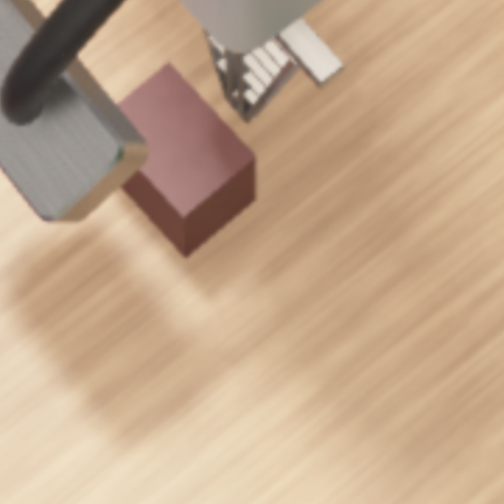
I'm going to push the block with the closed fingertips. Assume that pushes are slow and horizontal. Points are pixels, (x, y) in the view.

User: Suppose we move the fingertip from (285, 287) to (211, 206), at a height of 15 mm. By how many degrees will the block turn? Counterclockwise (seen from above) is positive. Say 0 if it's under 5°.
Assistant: 0
